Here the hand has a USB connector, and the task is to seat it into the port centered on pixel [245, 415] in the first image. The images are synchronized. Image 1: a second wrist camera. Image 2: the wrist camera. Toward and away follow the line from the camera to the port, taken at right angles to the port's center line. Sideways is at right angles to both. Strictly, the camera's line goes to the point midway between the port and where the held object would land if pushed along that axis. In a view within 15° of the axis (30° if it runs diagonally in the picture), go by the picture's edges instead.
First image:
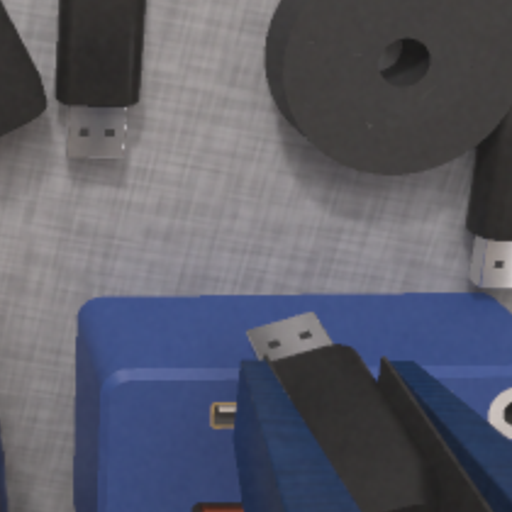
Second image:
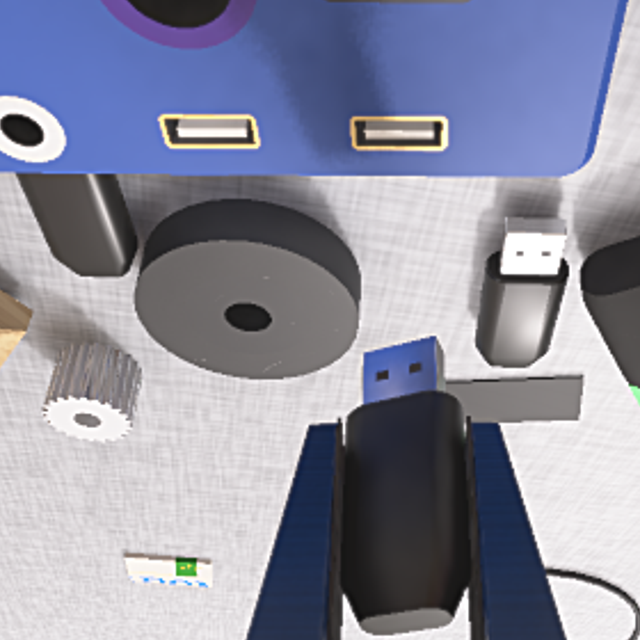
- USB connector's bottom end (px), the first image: x=282, y=330
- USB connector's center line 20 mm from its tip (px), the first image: x=323, y=406
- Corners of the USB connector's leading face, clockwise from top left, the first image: x=244, y=330, x=313, y=310, x=319, y=331, x=251, y=350
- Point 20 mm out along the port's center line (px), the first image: x=281, y=482
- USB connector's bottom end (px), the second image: x=403, y=351
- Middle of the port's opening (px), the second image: x=399, y=133
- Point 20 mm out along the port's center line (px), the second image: x=395, y=239
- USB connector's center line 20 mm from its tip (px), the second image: x=404, y=458
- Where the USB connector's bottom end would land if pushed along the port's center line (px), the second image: x=405, y=268
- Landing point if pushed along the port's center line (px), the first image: x=249, y=284
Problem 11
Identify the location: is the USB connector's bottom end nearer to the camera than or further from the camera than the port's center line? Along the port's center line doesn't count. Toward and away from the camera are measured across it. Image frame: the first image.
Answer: Nearer
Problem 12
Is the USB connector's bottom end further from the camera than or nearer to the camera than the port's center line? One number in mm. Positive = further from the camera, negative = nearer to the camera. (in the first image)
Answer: -24.7
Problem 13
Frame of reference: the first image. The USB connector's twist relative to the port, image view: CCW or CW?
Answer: CCW
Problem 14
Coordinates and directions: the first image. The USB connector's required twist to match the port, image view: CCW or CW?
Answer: CW
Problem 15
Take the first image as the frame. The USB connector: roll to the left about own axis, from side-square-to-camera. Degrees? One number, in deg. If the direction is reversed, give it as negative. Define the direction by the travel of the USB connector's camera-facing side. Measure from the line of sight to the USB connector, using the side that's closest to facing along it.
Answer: -10
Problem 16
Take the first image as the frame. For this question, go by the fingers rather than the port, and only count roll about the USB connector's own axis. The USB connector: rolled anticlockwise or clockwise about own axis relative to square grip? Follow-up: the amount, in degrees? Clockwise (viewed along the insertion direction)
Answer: 20° anticlockwise
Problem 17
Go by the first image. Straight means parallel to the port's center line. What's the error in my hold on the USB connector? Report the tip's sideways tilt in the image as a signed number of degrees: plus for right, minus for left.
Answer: 4°
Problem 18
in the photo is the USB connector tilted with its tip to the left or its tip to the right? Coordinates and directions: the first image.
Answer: right
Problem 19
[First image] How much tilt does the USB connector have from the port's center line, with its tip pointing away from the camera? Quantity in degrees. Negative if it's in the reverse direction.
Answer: -3
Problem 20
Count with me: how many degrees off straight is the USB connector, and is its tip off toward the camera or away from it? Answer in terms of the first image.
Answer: 3 degrees, toward the camera.
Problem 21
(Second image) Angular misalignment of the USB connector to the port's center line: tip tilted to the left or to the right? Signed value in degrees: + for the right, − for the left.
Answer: -1
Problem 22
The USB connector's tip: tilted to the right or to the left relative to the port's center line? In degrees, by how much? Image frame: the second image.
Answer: 1° left
